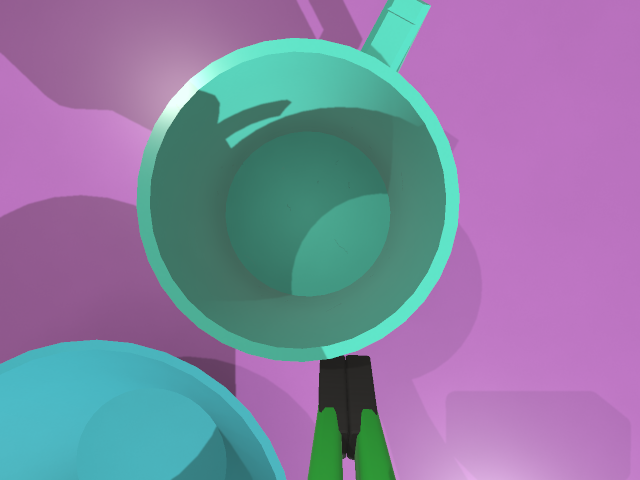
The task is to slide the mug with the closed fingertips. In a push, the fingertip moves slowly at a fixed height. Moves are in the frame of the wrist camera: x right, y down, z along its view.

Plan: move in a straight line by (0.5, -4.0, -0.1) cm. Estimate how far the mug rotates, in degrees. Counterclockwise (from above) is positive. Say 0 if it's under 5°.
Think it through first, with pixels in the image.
The push goes from (344, 367) to (358, 248).
In the image, it goes mostly up.
The center of mass is at (312, 197). Projected to the push's height, it's at (311, 192).
The push's line passes right of the center of mass.
Pushing up, right of the center of mass, turns it counterclockwise.
Answer: 10
